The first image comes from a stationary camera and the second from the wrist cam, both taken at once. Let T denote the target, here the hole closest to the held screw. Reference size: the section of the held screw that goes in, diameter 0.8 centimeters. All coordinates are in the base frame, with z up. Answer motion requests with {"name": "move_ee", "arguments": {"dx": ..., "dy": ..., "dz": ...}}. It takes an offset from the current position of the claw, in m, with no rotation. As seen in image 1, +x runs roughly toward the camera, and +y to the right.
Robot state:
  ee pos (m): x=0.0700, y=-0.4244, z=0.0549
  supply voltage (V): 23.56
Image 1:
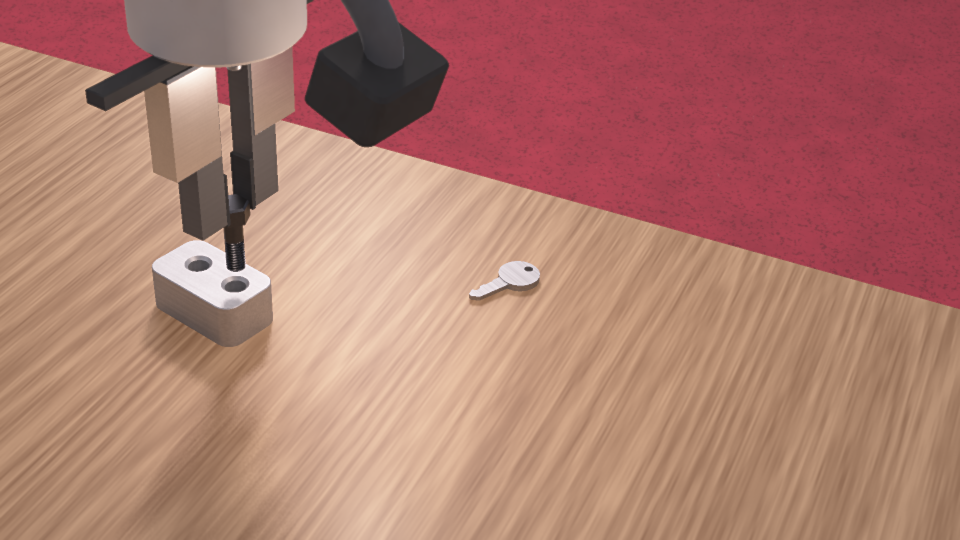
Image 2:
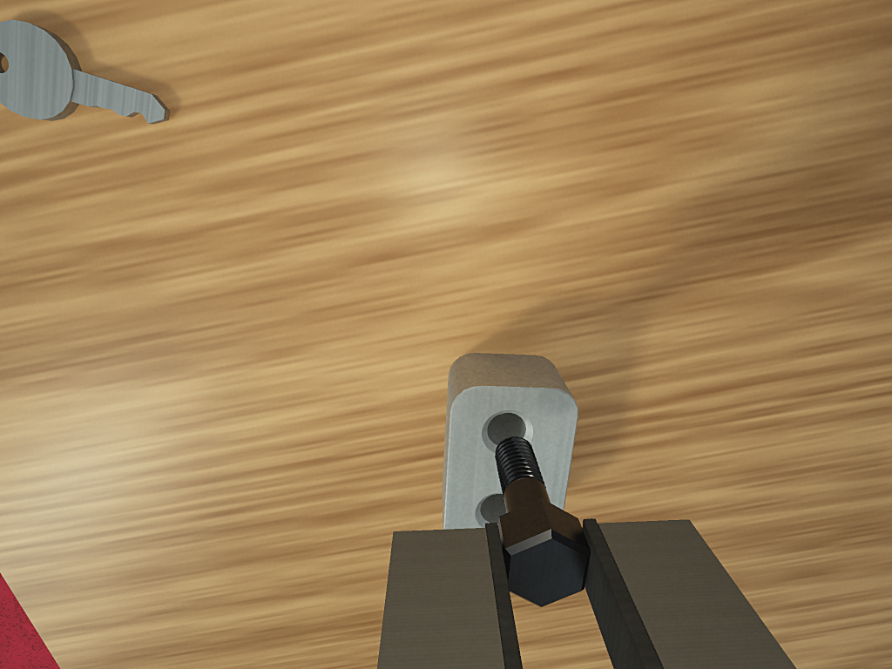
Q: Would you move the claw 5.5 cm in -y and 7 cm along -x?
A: {"name": "move_ee", "arguments": {"dx": -0.0700, "dy": -0.0550, "dz": 0.0000}}
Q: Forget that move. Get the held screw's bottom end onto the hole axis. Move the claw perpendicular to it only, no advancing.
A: {"name": "move_ee", "arguments": {"dx": -0.0007, "dy": -0.0010, "dz": 0.0000}}
